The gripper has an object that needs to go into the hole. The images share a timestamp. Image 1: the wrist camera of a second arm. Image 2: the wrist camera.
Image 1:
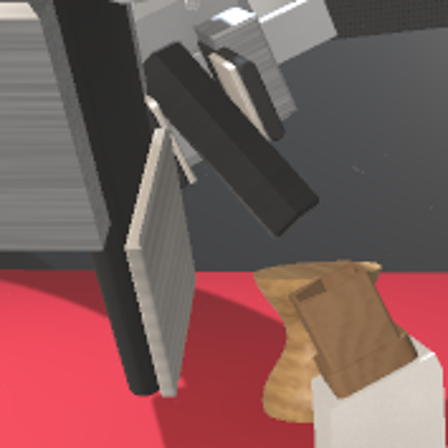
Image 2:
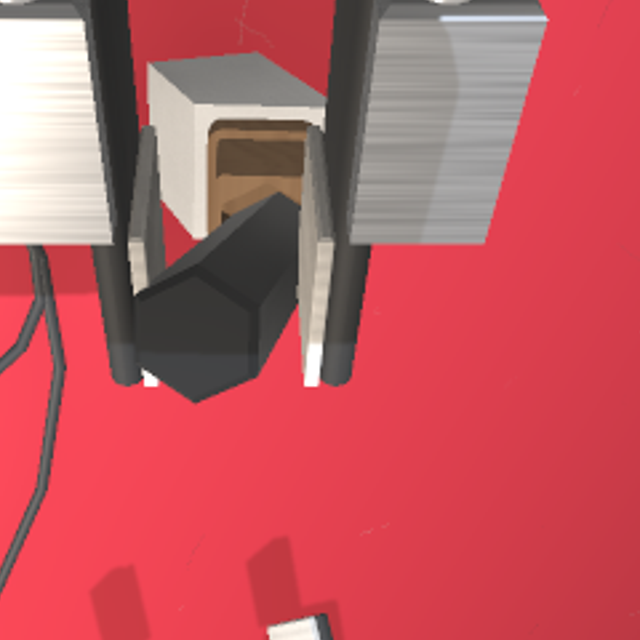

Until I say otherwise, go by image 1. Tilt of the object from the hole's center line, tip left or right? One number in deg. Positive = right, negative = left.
15
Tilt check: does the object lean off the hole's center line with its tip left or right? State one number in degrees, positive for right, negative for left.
15
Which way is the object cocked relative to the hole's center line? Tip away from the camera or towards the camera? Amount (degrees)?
14° towards
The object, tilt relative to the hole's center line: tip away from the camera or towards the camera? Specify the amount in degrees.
14° towards
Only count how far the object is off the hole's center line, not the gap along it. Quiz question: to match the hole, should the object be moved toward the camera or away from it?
Toward it
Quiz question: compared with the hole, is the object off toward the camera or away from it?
Away from it
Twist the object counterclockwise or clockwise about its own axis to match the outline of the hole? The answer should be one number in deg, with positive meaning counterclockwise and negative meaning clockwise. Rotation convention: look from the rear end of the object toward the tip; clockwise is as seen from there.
-2
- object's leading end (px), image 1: (299, 222)
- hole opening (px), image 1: (326, 283)
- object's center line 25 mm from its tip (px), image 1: (237, 152)
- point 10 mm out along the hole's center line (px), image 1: (309, 249)
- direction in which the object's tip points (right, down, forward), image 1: [0.66, 0.75, -0.02]
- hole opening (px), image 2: (264, 228)
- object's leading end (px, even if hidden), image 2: (277, 239)
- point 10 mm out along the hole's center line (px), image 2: (266, 252)
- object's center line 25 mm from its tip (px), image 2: (249, 272)
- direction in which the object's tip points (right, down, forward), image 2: [0.22, -0.25, 0.94]
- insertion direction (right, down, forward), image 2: [0.00, -0.51, 0.86]
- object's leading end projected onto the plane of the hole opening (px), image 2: (273, 199)
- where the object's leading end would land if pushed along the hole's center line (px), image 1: (327, 277)
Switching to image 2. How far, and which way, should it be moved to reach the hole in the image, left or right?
2.3 mm left
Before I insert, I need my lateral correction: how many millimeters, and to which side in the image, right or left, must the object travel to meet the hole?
2.3 mm, left
